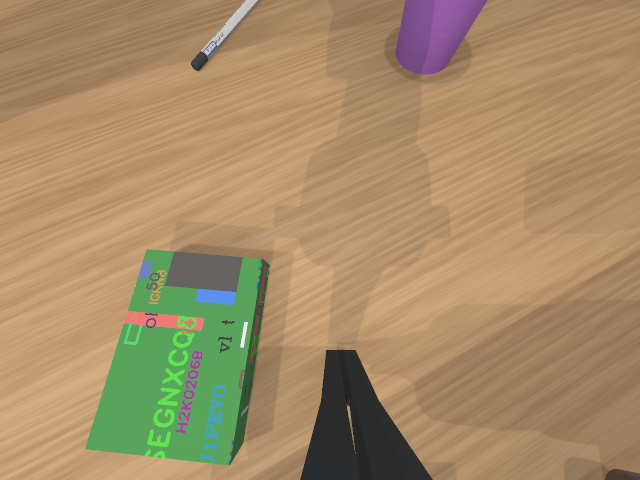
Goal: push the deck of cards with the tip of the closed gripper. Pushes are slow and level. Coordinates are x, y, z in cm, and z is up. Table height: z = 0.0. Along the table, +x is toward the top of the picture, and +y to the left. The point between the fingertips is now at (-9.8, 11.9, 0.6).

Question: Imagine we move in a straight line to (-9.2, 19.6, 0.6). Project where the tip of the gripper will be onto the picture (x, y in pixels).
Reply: (200, 340)

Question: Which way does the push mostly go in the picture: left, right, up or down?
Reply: left

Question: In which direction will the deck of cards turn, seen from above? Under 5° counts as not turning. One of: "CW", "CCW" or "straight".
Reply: straight
